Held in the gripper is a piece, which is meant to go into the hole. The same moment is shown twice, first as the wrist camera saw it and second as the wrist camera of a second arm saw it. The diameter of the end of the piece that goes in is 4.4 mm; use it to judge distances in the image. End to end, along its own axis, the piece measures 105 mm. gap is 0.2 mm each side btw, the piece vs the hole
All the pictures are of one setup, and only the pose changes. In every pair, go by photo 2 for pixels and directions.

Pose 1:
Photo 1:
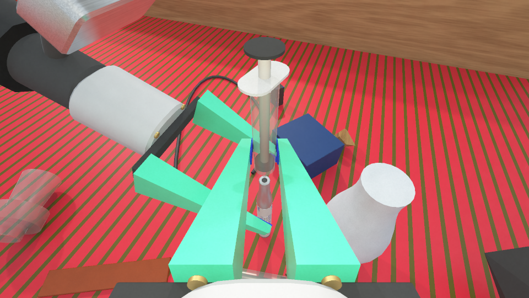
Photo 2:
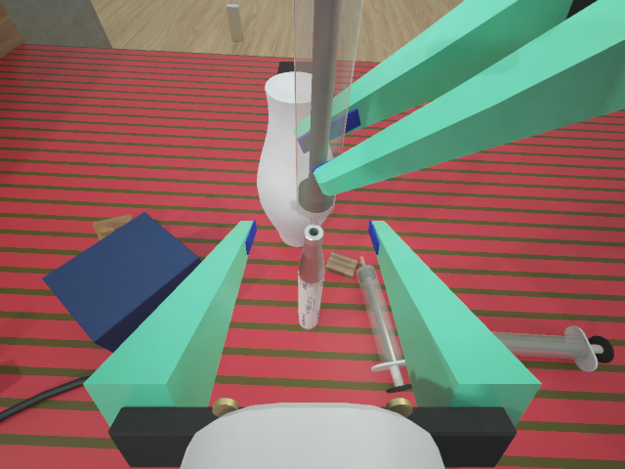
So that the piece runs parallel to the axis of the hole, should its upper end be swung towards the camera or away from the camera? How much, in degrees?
0.0°

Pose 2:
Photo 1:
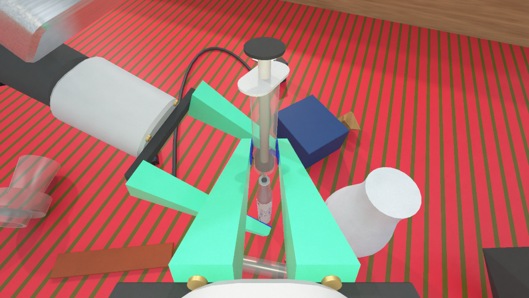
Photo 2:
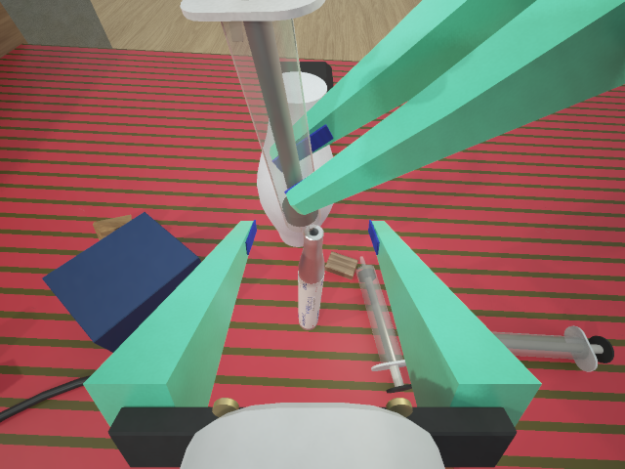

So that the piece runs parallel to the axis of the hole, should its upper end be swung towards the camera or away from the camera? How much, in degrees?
2.9° away
